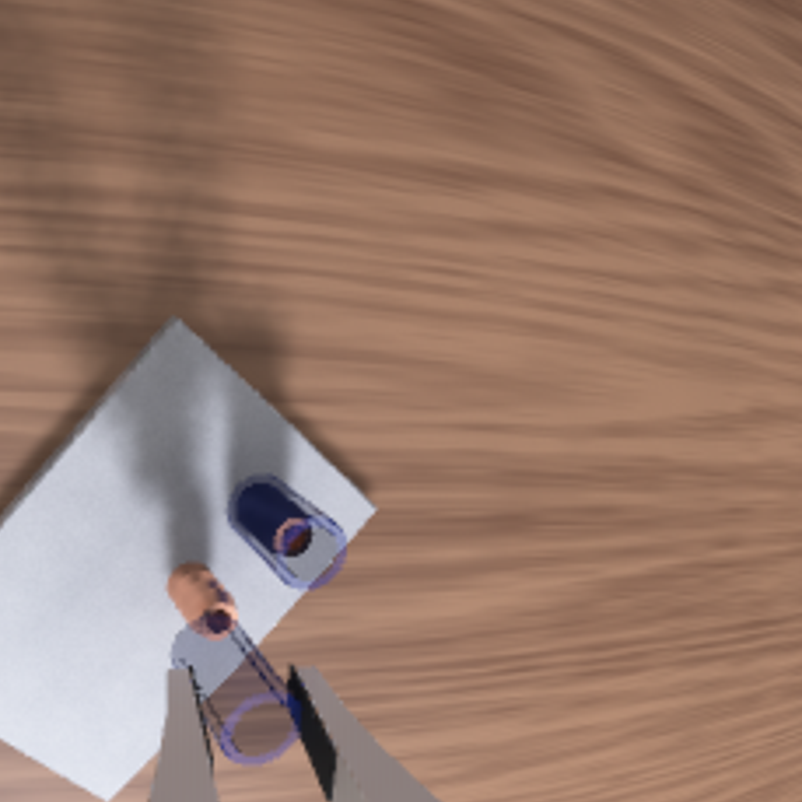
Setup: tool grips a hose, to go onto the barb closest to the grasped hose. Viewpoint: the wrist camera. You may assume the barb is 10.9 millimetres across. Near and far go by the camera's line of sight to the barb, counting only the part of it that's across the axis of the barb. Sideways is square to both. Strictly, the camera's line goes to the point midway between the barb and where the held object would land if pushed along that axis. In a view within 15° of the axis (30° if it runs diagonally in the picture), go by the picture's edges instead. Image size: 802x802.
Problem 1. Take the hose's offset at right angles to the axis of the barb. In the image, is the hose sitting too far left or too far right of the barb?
Left
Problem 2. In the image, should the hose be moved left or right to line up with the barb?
Right
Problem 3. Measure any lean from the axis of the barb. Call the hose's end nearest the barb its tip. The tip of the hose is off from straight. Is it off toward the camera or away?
toward
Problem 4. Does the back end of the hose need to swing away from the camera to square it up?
No
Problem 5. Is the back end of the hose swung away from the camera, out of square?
Yes
